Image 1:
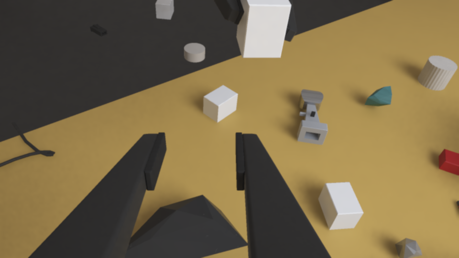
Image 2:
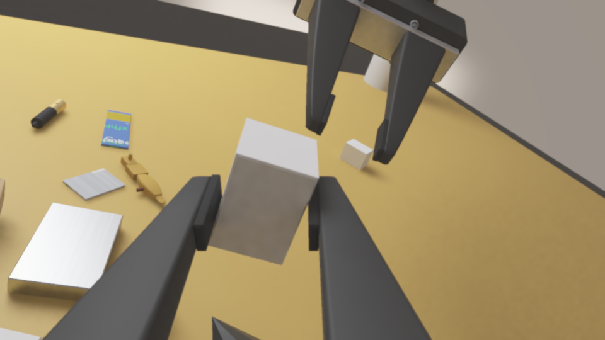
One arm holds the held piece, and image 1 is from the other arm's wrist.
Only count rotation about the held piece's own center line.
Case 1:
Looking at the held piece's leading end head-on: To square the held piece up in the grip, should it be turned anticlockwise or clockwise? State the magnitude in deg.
clockwise, 19°
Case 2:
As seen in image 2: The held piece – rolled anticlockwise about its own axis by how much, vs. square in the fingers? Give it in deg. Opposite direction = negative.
-19
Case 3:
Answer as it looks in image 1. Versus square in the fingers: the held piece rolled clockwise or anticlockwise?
anticlockwise
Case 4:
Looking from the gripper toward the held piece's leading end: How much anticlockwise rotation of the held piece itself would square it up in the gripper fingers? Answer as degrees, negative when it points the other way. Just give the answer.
19
